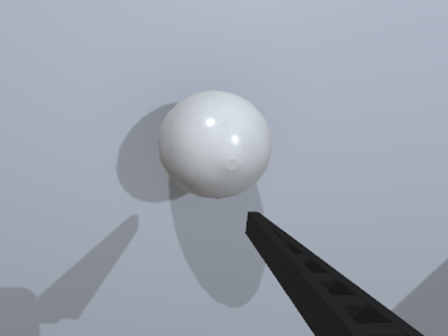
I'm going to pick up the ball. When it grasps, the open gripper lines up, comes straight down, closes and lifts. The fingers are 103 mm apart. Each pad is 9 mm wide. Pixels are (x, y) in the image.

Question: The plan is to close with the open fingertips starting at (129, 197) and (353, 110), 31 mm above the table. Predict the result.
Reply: It's held firmly, and lifts cleanly.
